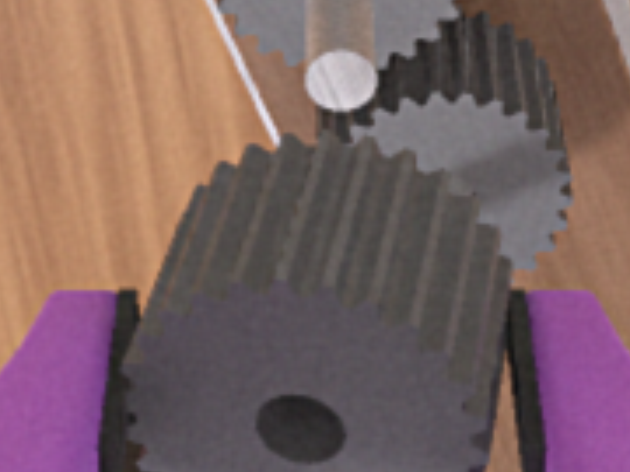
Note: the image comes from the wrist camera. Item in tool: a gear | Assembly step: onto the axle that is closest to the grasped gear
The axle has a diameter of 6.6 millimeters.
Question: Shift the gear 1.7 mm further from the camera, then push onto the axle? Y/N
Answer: No. That move goes the wrong way. Swing the gear's rear end 11° to the right, pivoting on its leading end. Move the gear 1.7 mm nearer to the camera. Then guide it straight on.
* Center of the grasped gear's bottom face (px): (343, 271)
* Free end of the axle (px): (341, 80)
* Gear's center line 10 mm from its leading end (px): (320, 355)
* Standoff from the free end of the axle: 25.1 mm
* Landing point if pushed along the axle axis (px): (341, 96)
